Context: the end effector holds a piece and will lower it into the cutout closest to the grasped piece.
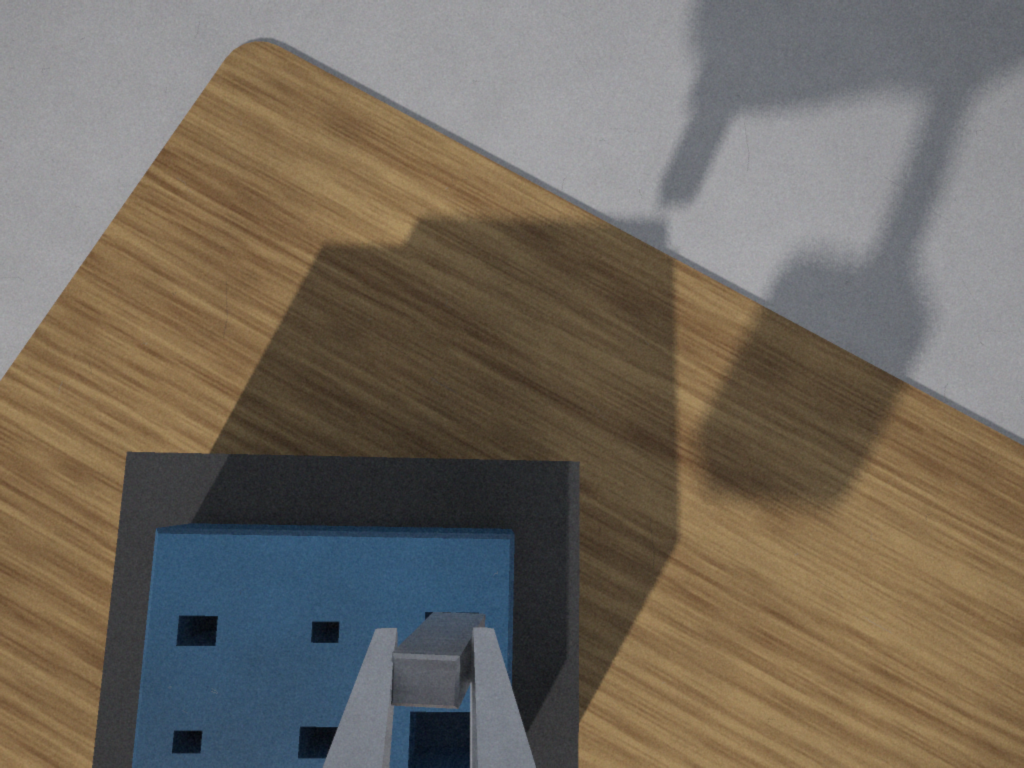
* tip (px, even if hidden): [459, 631]
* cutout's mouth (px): [451, 633]
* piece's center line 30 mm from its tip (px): [431, 670]
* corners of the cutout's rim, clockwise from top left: [425, 611], [479, 612], [477, 655], [423, 654]
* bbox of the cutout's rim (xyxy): [423, 611, 479, 655]
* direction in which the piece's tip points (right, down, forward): [0.08, 0.15, 0.99]

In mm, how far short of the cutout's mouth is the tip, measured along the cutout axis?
Unclear from nearly end-on: probably 5 to 23 mm. A look from the side would help.
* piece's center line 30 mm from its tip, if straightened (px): [453, 669]
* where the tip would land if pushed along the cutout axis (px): [461, 616]

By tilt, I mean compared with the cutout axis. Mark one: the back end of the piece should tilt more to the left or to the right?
right

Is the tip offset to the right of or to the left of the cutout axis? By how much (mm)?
right, 2.4 mm

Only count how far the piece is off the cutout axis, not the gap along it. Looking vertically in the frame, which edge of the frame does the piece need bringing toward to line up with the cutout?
The bottom edge

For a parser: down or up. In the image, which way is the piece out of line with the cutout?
up

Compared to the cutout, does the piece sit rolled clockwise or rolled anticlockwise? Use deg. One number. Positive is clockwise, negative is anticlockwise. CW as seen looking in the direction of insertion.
0
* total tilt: 7°
